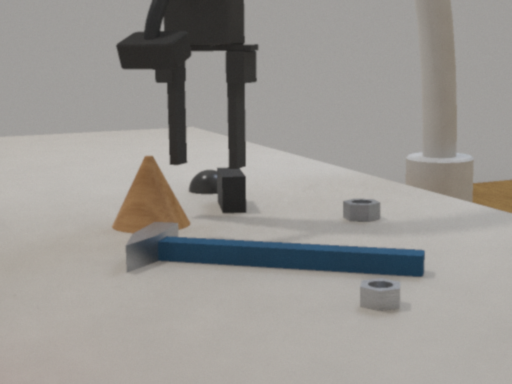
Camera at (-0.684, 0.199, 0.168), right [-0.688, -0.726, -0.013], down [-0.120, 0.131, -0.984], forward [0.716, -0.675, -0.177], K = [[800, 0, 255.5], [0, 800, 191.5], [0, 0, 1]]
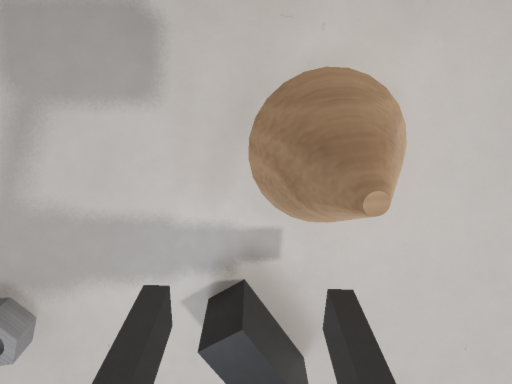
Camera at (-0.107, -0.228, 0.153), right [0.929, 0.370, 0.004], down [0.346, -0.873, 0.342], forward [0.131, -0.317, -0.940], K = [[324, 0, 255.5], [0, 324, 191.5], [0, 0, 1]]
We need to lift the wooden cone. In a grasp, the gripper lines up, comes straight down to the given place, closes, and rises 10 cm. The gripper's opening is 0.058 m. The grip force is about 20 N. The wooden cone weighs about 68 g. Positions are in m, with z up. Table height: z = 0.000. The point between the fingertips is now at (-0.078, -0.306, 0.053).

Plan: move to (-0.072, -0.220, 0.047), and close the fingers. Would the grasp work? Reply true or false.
false
